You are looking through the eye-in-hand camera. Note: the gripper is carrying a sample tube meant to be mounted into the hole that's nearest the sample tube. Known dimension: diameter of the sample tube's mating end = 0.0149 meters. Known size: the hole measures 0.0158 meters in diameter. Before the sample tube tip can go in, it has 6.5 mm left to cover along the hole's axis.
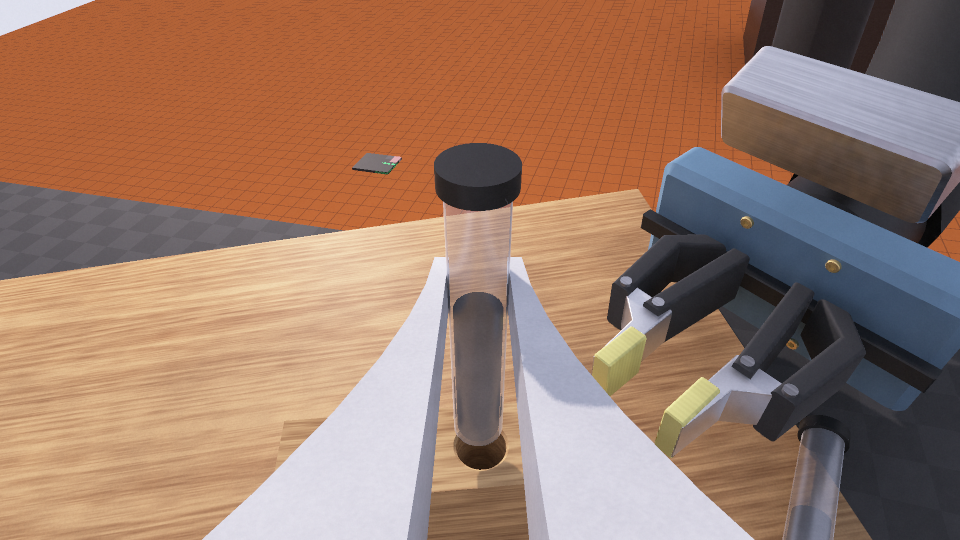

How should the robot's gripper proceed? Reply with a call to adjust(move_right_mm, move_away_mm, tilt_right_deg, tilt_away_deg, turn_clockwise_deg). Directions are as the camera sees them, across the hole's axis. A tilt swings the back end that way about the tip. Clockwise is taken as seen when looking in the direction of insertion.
adjust(0.9, -2.4, 0, 0, 0)
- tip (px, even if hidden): (478, 426)
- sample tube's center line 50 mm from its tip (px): (478, 310)
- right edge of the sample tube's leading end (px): (500, 426)
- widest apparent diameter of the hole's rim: 50 px
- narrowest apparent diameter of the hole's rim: 44 px
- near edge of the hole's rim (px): (481, 468)
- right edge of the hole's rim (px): (506, 445)
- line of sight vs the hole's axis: 32.5°
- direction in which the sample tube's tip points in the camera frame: [0.00, 0.76, 0.65]
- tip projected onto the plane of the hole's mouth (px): (478, 438)
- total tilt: 0.1°
